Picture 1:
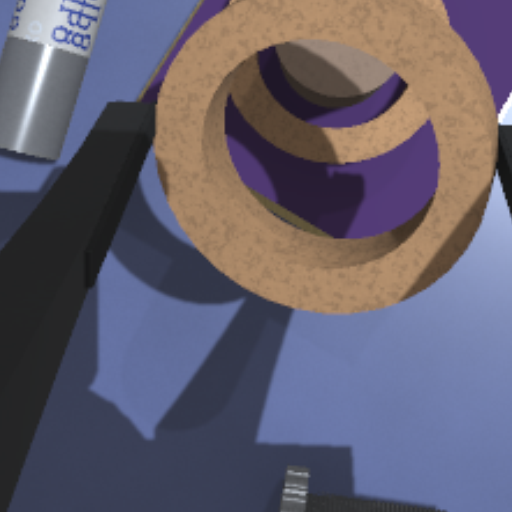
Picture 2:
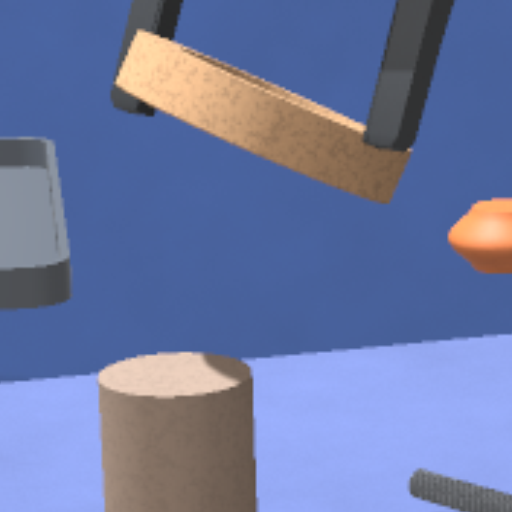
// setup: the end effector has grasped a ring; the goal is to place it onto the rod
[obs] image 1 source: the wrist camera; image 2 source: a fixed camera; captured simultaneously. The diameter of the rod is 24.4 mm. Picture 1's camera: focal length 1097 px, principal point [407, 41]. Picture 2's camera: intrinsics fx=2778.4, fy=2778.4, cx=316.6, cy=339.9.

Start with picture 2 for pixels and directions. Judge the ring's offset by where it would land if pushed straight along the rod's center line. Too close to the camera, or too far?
Too far.
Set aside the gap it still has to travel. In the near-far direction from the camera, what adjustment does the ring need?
Move it nearer the camera.
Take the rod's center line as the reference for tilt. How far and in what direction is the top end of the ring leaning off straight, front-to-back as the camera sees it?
8° away from the camera
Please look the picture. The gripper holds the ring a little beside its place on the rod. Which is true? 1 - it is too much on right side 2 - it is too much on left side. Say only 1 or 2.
1
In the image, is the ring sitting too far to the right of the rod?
Yes
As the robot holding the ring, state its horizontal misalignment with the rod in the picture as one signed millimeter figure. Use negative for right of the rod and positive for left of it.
-13.7 mm
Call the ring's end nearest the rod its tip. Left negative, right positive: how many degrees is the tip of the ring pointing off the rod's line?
-26°
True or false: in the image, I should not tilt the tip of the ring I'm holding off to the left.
True
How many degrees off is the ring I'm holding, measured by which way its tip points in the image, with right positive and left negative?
-26°
